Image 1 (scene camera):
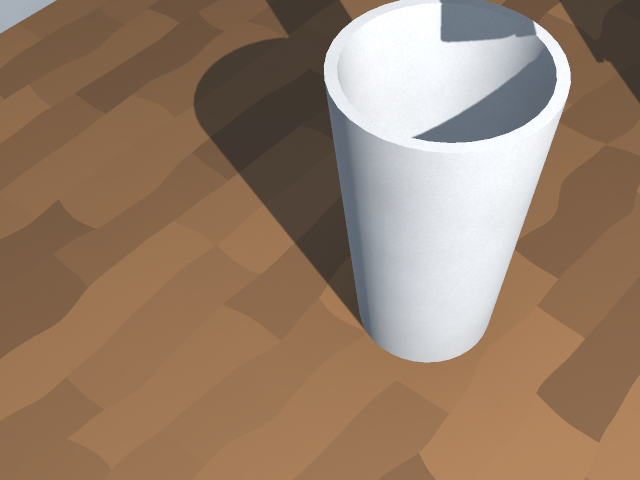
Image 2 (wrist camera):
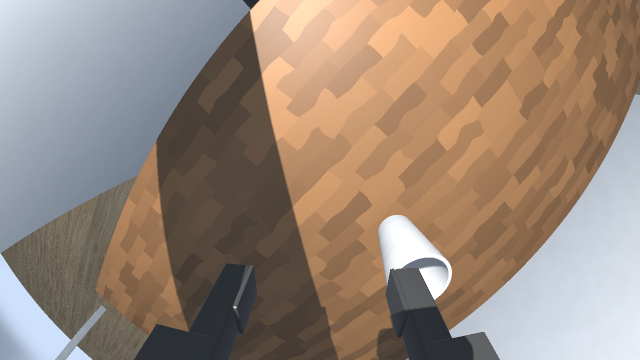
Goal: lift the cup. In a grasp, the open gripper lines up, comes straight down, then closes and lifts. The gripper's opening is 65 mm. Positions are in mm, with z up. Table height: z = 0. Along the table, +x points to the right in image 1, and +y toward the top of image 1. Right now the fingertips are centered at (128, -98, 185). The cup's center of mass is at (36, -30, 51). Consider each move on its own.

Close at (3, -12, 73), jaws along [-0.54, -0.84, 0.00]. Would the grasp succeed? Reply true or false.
false

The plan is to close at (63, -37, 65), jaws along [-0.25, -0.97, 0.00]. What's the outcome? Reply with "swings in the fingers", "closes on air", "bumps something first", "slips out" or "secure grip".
slips out

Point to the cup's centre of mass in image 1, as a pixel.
(433, 206)

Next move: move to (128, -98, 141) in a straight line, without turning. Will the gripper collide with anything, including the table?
No.

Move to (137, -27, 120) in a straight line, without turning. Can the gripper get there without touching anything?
Yes

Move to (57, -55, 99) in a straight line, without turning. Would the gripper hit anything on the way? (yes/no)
yes

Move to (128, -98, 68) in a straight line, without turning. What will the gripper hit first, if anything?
Nothing
